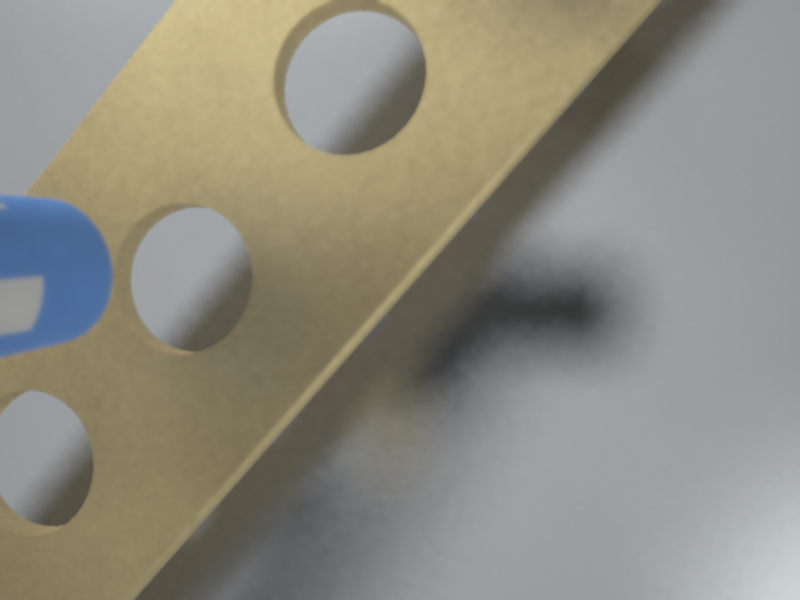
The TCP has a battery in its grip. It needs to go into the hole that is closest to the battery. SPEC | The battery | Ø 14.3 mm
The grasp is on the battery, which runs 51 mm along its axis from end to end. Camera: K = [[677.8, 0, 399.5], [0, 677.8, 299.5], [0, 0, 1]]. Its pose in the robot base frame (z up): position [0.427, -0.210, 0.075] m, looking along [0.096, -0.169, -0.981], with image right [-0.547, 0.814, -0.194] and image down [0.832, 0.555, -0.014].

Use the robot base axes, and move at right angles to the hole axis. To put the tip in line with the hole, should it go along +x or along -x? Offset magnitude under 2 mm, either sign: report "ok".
-x
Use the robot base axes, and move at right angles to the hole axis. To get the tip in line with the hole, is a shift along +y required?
yes
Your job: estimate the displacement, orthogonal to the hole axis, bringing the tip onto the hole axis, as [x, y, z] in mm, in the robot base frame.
[-4.1, 6.5, 0.0]
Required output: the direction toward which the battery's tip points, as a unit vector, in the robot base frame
[-0.09, -0.06, -0.99]
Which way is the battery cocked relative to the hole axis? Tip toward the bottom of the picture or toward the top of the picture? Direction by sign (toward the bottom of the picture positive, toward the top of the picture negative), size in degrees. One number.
-6
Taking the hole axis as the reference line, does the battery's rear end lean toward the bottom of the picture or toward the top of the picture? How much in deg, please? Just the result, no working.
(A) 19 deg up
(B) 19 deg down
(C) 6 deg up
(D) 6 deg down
D
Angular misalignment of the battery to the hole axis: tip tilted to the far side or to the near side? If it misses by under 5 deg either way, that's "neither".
neither
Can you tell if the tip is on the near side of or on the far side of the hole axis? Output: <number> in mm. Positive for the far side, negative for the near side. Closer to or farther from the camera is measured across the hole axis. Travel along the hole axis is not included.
8
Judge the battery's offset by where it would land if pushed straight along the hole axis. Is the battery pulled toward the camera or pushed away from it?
pushed
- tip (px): [49, 271]
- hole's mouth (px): [181, 278]
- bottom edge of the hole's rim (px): [174, 353]
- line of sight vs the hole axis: 29 deg
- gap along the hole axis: 12 mm
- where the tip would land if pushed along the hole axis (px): [119, 277]
